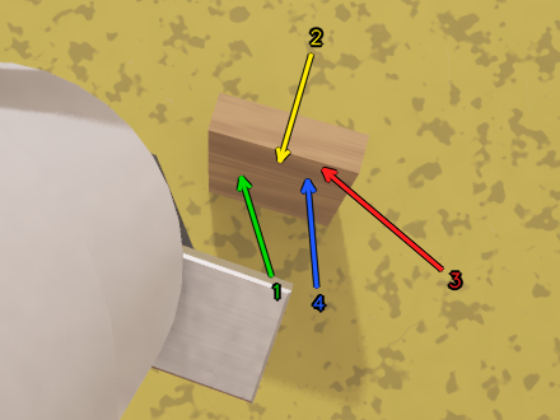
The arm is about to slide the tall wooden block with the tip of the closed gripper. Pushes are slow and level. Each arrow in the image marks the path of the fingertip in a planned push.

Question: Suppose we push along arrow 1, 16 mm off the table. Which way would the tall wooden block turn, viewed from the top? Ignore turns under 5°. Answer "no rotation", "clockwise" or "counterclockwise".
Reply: clockwise
